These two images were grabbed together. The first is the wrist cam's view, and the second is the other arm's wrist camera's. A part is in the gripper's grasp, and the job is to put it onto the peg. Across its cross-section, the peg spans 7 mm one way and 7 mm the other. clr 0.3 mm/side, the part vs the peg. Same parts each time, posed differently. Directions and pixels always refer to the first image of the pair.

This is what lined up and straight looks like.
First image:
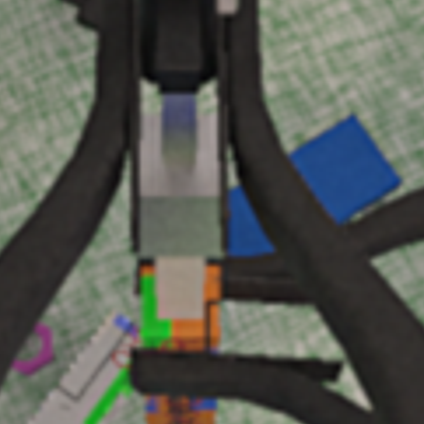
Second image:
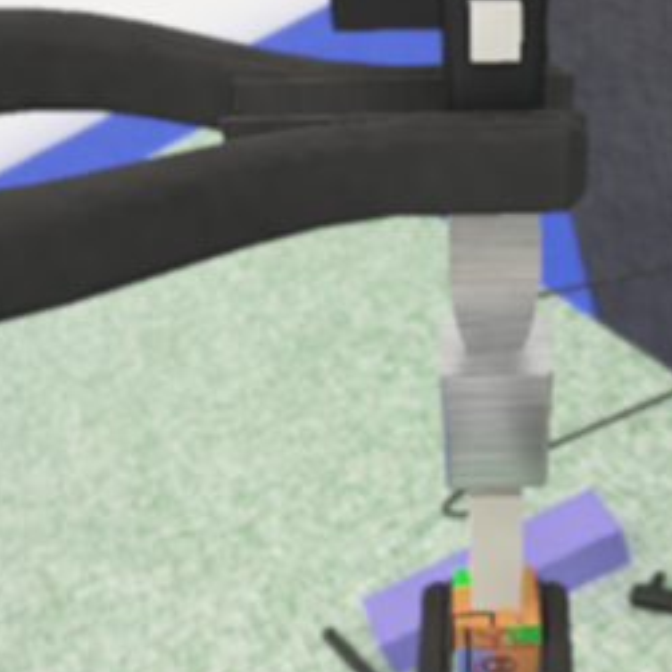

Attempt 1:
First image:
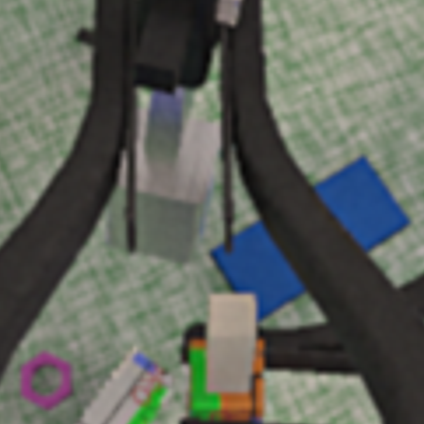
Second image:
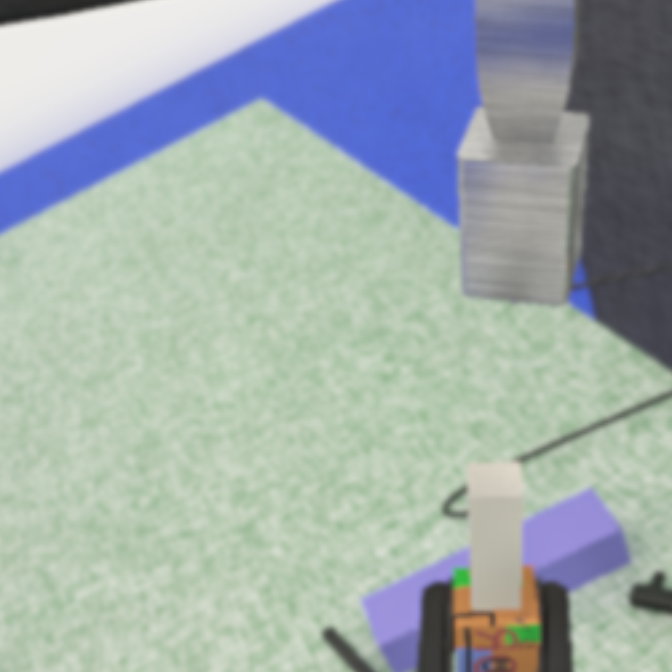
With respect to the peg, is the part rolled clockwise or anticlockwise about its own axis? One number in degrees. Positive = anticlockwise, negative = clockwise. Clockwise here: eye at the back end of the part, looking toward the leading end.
-13
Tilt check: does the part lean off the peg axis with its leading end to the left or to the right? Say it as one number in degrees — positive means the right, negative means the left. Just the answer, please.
-3

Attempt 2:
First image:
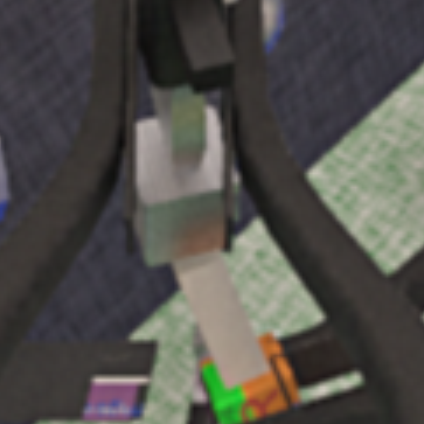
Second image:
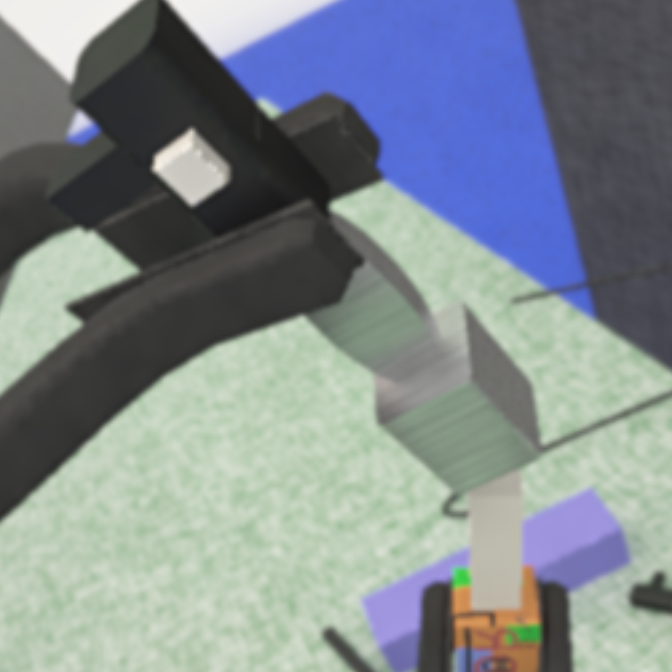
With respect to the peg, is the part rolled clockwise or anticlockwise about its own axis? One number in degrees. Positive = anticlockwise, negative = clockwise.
-1
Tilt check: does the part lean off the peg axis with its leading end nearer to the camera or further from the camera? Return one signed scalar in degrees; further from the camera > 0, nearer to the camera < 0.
32
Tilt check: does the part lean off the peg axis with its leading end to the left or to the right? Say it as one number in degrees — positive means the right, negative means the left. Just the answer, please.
-11

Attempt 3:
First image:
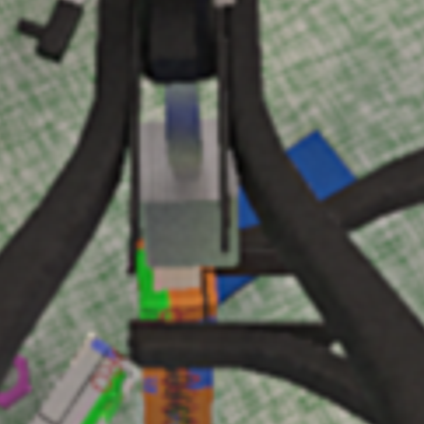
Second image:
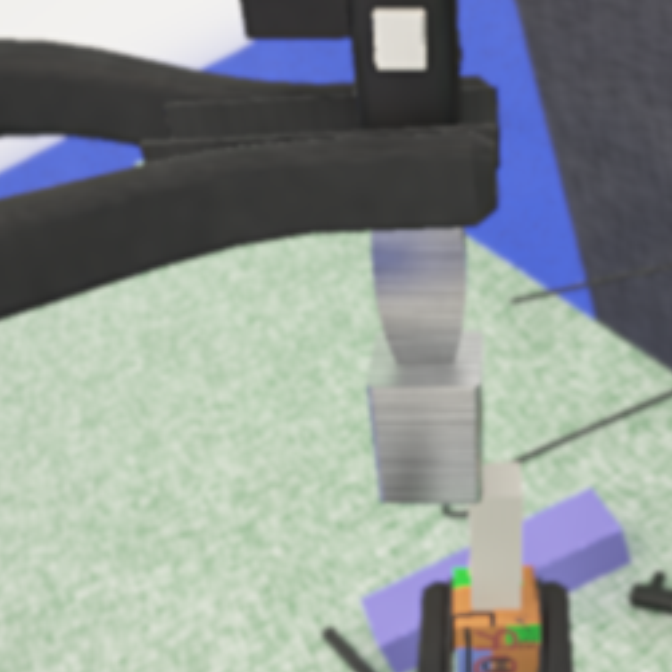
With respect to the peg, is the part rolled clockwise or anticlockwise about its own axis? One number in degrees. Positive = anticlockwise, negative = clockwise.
-4
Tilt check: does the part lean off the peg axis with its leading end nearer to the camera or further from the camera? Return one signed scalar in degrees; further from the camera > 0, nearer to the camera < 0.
0
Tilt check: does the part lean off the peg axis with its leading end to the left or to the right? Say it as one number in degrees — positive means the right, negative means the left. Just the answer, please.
3

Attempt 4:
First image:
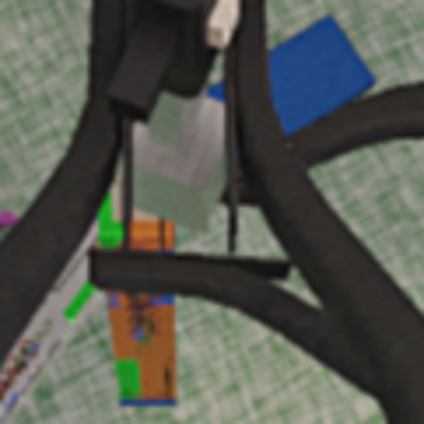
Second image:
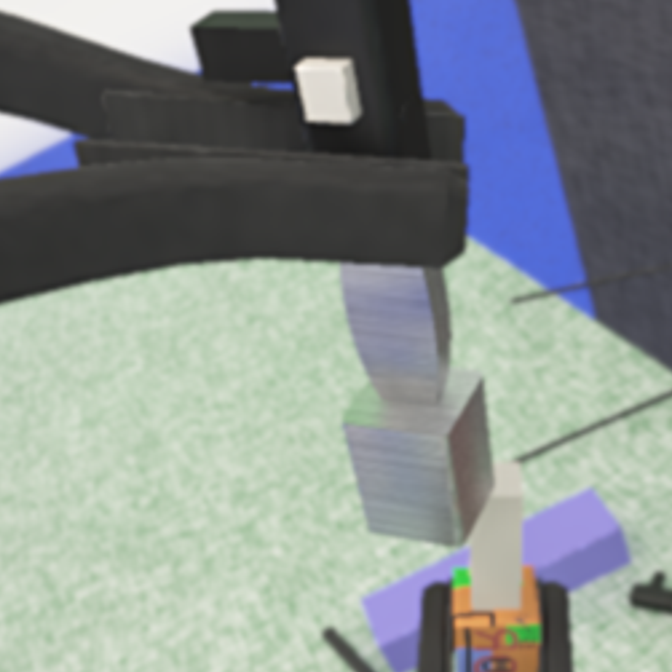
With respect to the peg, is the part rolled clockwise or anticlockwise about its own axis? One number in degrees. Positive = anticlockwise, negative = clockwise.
-22
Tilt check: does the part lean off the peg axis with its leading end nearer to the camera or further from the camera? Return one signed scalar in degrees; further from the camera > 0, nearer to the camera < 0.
5
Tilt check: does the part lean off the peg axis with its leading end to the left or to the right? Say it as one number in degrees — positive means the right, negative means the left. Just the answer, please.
0

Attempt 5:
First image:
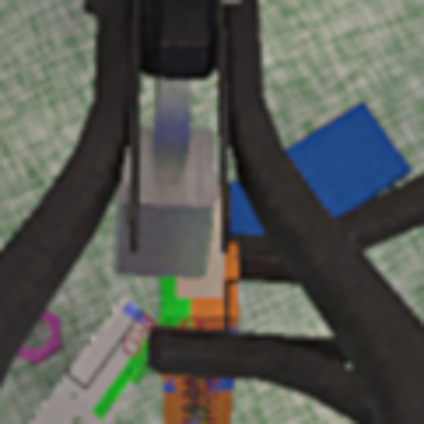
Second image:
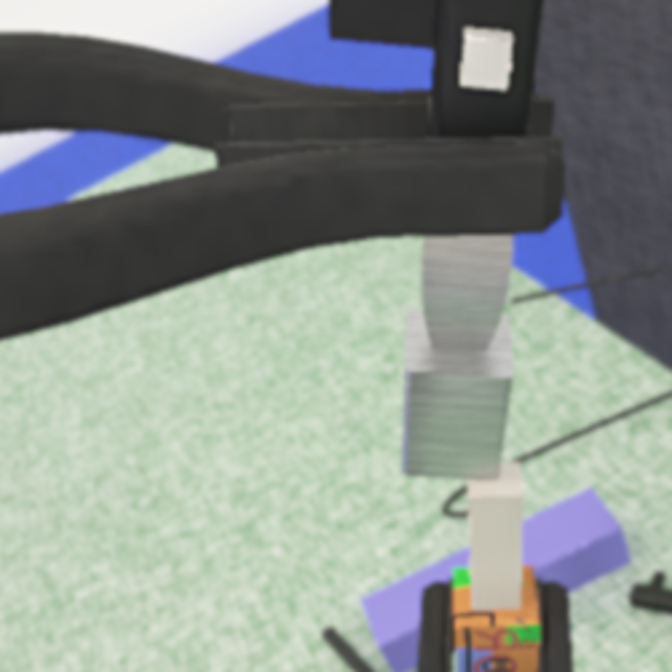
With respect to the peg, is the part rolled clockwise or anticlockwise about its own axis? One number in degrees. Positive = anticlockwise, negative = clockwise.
-1
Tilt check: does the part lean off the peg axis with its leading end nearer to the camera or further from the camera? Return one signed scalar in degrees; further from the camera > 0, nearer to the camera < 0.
-6
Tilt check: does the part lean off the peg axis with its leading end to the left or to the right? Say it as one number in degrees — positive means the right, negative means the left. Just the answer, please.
-4
